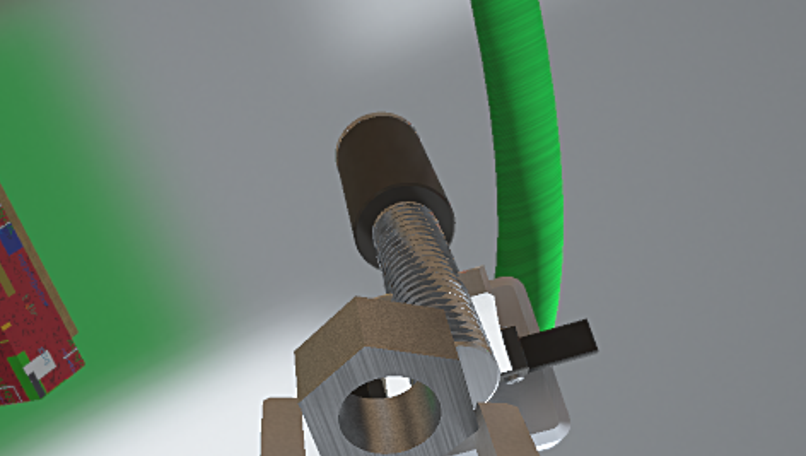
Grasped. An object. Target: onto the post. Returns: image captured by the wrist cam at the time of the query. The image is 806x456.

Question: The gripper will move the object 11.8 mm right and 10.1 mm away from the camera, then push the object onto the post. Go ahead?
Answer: Not yet. Swing the object's back end 5° toward the camera, pivoting on its leading end. Then make that move, and push it straight on.
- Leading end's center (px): (379, 362)
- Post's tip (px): (456, 380)
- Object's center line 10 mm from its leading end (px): (386, 401)
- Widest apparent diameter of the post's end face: 84 px
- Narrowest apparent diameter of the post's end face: 67 px
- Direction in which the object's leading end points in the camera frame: [0.00, -0.56, 0.83]
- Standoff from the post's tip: 3.2 mm
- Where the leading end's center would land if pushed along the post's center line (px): (376, 352)
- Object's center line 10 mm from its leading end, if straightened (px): (386, 397)
